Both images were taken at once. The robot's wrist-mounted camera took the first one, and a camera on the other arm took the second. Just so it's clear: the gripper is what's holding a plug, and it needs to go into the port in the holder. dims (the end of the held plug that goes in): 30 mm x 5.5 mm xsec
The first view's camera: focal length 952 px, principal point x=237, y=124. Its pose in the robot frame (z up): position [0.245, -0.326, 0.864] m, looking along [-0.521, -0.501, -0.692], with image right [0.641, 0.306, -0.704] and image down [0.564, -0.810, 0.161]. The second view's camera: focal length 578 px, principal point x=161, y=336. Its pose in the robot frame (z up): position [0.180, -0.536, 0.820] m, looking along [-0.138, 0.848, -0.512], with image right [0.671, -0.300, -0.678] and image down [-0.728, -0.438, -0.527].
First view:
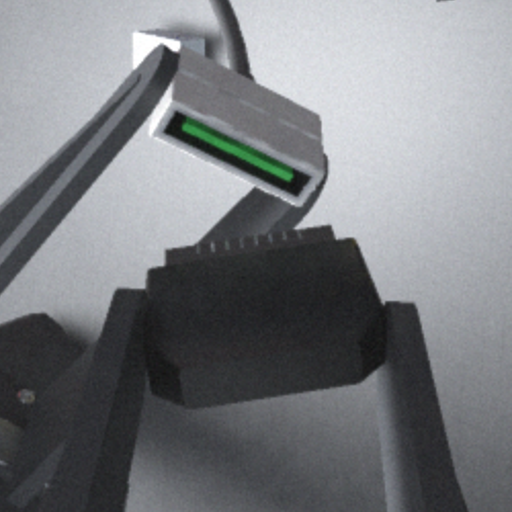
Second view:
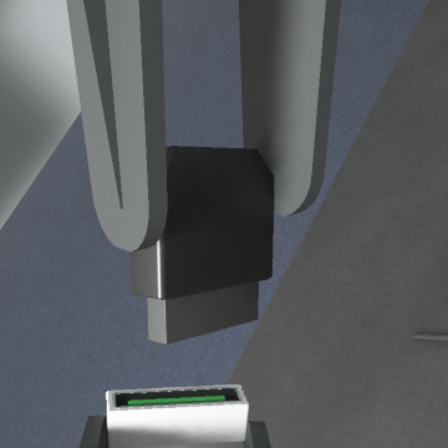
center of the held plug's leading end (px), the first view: x=249, y=249
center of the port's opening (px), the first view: x=238, y=154
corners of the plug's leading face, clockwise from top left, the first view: x=164, y=248, x=330, y=223, x=333, y=250, x=169, y=275
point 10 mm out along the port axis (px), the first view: x=236, y=184
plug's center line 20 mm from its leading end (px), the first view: x=259, y=307
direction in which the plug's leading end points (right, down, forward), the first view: [-0.07, -0.34, 0.94]
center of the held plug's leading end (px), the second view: x=206, y=329
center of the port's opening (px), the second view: x=176, y=397
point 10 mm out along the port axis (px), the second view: x=177, y=361
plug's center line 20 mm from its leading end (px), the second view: x=206, y=239
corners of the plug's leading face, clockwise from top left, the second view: x=148, y=340, x=240, y=316, x=258, y=320, x=166, y=345
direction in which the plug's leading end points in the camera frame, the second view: [0.02, 0.97, 0.25]
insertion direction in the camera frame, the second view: [-0.01, 0.89, 0.46]
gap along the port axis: 20.7 mm
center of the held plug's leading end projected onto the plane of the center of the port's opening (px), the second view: x=202, y=406
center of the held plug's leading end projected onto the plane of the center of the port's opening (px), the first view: x=251, y=184
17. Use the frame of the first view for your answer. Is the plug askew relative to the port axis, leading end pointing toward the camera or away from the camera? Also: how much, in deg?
11 degrees away
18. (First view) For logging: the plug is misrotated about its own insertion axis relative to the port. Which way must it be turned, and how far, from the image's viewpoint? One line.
clockwise 37 degrees
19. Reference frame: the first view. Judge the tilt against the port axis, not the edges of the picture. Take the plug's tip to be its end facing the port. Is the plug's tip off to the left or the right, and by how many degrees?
The left, 5°
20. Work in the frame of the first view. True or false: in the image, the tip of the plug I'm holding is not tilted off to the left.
False
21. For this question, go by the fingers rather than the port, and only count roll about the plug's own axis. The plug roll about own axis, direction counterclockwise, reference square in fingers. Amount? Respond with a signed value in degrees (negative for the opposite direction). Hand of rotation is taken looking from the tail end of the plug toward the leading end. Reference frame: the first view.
9
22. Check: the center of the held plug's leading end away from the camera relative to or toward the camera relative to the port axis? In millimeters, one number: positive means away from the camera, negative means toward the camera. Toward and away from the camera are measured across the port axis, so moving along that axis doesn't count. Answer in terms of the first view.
6.7
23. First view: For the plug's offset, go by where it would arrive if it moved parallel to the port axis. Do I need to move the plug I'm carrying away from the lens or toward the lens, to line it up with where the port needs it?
I need to move it toward the lens.
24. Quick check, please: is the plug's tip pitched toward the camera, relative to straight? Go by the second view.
Yes
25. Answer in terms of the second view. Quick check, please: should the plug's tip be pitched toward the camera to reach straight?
No
